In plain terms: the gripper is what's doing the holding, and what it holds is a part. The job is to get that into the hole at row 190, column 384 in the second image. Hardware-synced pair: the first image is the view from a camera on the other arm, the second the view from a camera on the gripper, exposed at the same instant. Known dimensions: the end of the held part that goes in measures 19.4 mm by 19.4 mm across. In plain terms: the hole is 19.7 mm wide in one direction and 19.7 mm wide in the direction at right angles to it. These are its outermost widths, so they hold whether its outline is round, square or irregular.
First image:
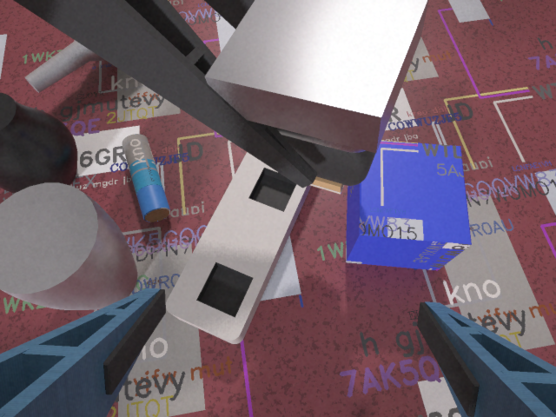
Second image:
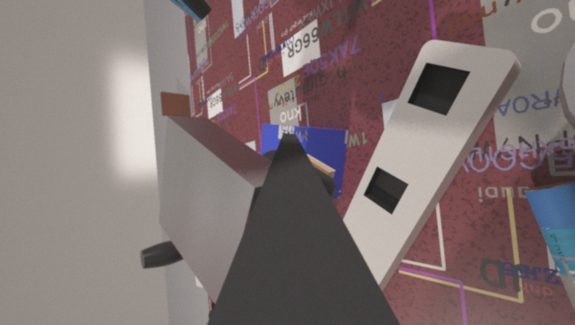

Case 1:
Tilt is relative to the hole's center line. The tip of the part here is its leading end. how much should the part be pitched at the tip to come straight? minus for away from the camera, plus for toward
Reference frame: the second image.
+6°
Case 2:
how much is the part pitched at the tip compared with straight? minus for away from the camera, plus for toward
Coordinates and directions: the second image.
-6°
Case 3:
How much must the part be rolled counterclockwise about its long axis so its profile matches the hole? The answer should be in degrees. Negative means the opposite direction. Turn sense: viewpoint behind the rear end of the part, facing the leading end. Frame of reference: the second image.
0
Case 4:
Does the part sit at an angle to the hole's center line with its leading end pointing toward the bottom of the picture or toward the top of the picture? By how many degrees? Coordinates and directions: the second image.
Up, 5 deg
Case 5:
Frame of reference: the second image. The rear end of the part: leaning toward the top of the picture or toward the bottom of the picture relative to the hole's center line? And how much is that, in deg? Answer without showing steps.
Down, 5 deg
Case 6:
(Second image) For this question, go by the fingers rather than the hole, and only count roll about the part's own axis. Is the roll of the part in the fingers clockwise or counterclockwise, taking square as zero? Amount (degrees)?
Clockwise, 2 deg
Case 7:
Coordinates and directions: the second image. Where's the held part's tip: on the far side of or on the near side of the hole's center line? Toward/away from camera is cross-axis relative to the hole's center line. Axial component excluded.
Far side
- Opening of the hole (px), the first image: [273, 189]
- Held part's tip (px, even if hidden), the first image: [326, 175]
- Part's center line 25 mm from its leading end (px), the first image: [325, 140]
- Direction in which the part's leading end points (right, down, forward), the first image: [0.14, 0.46, 0.88]
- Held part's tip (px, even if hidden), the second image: [319, 176]
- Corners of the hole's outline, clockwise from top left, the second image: [376, 166], [408, 184], [391, 214], [363, 195]
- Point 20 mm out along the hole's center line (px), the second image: [364, 194]
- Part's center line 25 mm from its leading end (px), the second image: [290, 184]
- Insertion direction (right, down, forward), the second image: [0.76, -0.05, 0.65]
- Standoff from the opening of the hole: 27 mm
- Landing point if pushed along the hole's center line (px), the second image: [348, 173]
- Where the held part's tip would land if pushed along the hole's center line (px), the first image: [321, 200]
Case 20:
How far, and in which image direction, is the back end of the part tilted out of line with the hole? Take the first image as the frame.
8° to the left
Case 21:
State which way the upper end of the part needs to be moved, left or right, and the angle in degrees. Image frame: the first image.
Right, 8 degrees
